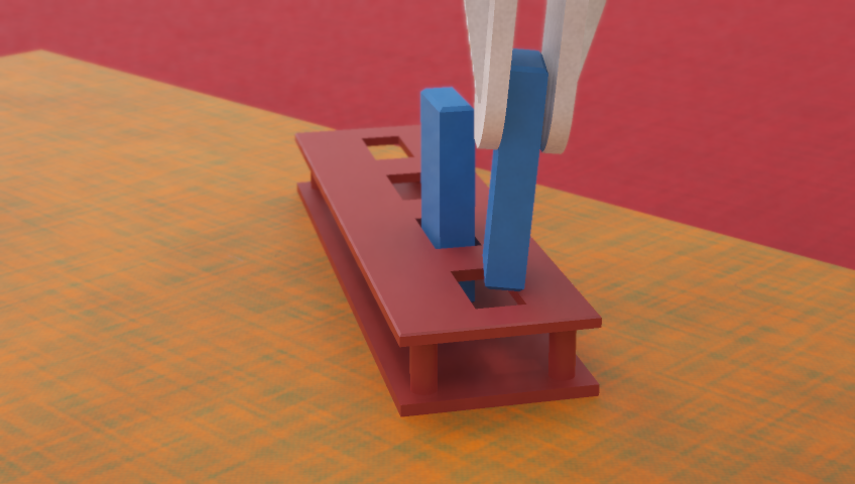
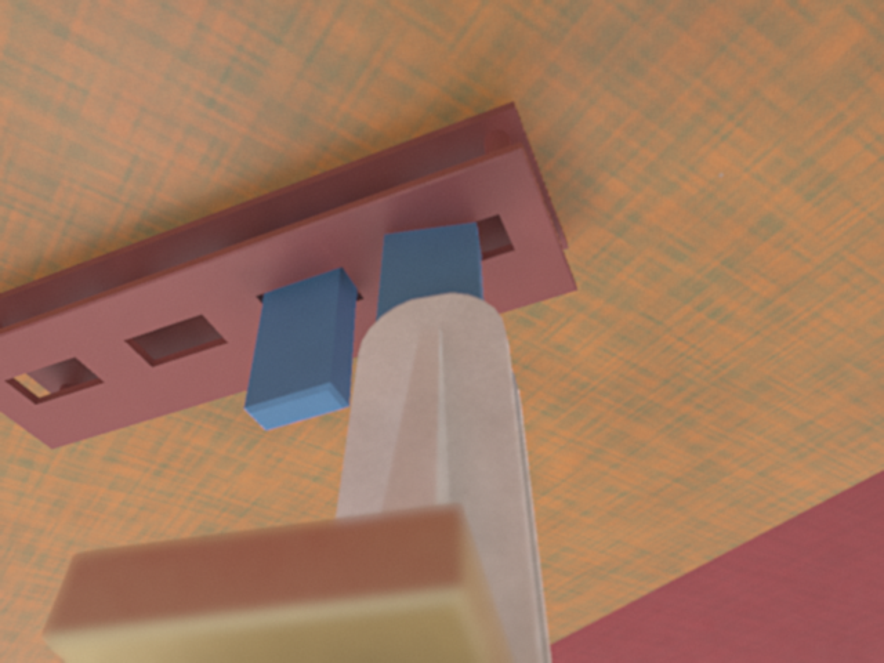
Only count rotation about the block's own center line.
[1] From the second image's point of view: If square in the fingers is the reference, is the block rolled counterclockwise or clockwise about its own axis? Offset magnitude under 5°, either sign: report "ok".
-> ok
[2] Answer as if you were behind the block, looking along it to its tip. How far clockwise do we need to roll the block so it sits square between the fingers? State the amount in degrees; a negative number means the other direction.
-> -3
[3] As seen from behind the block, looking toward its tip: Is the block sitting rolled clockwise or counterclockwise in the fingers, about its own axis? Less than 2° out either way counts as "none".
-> clockwise
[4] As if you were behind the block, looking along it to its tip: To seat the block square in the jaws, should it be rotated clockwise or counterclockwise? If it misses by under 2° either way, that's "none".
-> counterclockwise
